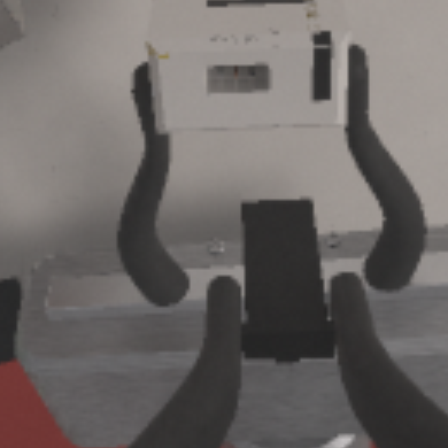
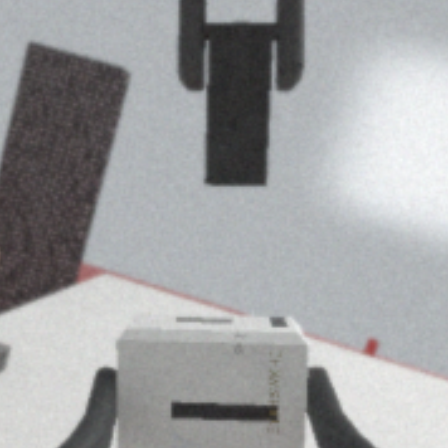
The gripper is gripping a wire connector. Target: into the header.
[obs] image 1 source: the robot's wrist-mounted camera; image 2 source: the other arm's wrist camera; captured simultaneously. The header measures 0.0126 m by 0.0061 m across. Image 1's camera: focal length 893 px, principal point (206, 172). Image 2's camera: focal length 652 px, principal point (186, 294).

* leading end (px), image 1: (276, 211)
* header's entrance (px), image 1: (236, 79)
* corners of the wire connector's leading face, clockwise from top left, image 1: (241, 200), (312, 197), (311, 221), (242, 224)
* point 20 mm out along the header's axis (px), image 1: (237, 139)
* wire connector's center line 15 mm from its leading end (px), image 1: (282, 274)
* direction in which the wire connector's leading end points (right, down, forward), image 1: [0.00, -0.63, 0.78]
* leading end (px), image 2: (235, 186)
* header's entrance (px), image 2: (203, 320)
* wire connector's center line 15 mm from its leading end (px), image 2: (238, 106)
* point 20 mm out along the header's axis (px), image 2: (204, 227)
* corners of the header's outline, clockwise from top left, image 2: (175, 317), (232, 318), (232, 323), (173, 322)
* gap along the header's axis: 0.028 m
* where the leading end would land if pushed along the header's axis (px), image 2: (232, 329)
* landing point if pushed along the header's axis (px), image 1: (270, 118)
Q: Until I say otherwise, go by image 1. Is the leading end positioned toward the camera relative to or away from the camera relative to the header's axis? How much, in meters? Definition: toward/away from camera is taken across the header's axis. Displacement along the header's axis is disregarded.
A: 0.009 m away
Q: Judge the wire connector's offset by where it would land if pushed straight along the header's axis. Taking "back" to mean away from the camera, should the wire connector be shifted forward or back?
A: forward
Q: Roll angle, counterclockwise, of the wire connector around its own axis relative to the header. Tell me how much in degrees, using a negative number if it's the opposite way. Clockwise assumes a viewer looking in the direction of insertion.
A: 0
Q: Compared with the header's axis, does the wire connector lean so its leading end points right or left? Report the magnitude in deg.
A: 1 degree left
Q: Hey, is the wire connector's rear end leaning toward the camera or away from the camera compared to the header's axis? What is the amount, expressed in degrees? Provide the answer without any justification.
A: 2 degrees away
